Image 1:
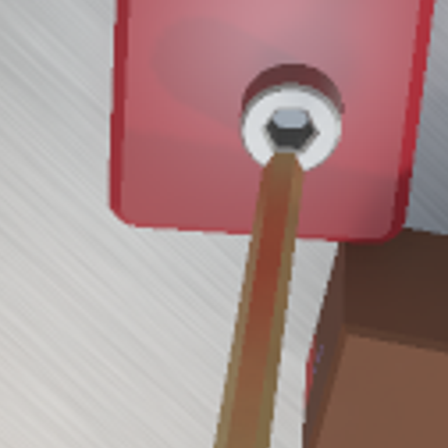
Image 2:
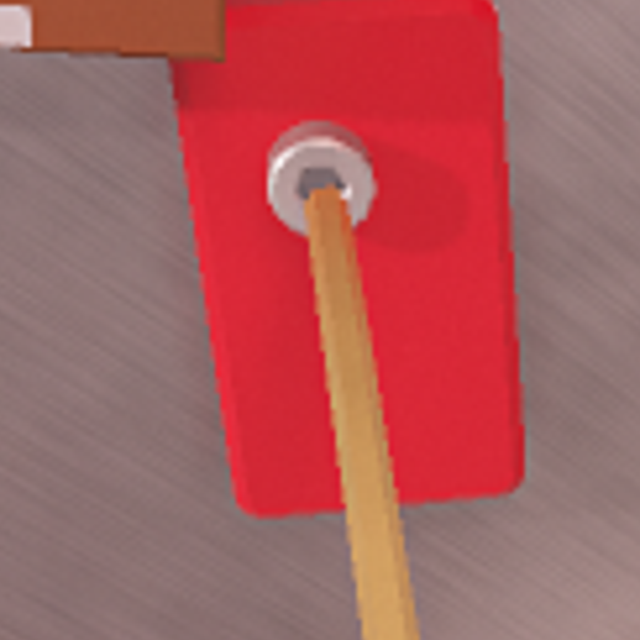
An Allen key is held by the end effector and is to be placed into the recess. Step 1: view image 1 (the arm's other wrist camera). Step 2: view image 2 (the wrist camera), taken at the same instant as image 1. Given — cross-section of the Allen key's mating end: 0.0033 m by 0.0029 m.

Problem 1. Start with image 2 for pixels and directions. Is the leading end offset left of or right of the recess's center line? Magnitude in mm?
0 mm

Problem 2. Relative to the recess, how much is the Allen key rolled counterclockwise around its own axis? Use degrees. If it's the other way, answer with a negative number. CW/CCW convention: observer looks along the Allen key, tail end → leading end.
0

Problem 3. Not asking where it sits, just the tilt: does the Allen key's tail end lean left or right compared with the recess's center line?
right

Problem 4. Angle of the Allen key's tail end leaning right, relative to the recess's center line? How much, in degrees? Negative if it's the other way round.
2

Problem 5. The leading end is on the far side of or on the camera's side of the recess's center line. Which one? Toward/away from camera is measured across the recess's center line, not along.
camera's side

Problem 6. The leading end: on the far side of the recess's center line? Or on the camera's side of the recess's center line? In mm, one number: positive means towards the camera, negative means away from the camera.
1

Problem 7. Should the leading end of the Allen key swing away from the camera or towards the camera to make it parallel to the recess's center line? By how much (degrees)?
away, 9 degrees

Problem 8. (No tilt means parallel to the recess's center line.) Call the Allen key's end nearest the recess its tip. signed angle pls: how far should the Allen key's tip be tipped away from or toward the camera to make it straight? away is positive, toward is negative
+9°

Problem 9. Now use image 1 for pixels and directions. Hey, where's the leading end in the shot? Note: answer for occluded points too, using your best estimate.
[283, 168]

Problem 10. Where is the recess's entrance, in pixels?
[289, 131]

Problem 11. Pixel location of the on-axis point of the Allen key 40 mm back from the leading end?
[251, 383]

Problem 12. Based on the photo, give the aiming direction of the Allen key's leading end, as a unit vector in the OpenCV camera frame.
[0.20, -0.45, 0.87]

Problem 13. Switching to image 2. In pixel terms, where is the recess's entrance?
[321, 191]

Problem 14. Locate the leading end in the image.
[325, 202]

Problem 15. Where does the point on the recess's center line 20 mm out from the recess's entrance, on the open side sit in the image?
[332, 304]

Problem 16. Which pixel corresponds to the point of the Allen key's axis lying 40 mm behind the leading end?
[377, 545]

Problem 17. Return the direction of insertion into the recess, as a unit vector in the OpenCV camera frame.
[-0.16, -0.58, 0.80]

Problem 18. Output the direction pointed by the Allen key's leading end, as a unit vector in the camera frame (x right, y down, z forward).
[-0.19, -0.69, 0.70]

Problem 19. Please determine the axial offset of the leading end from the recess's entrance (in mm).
5 mm

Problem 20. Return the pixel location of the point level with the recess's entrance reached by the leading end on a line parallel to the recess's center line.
[323, 179]

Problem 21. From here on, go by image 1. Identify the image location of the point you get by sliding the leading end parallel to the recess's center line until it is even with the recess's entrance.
[285, 142]

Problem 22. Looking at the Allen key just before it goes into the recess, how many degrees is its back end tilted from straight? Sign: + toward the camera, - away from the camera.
+9°
